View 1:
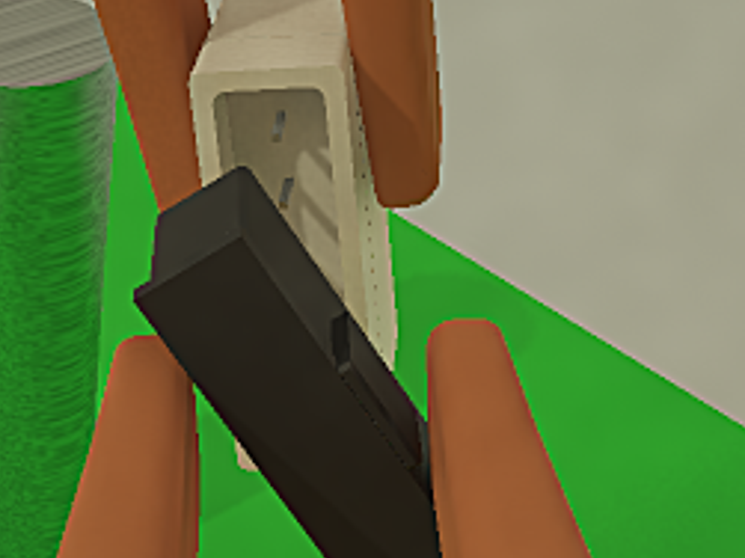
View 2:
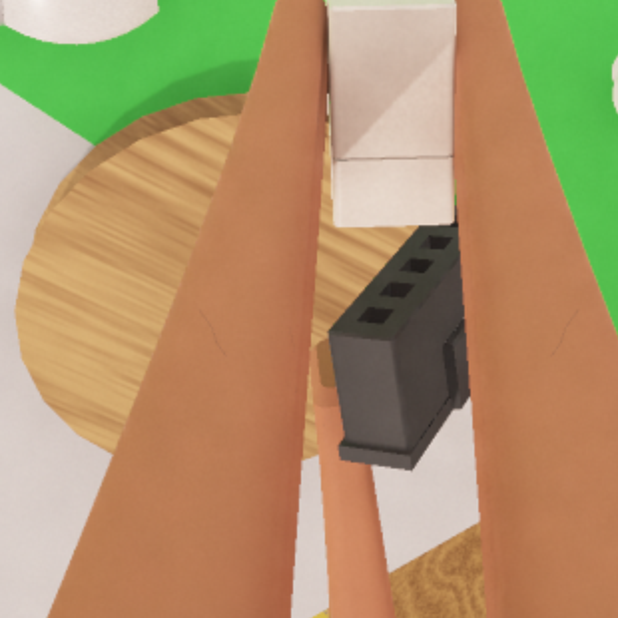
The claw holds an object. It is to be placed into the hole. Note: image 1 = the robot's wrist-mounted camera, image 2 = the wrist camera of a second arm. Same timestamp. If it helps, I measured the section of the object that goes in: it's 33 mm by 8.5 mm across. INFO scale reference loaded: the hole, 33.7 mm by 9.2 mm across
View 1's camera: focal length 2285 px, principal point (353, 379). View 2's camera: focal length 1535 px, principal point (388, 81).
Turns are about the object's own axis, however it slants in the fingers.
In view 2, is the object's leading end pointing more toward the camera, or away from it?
toward

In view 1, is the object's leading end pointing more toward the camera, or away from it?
away

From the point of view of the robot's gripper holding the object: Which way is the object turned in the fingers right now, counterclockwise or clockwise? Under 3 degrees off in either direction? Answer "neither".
counterclockwise
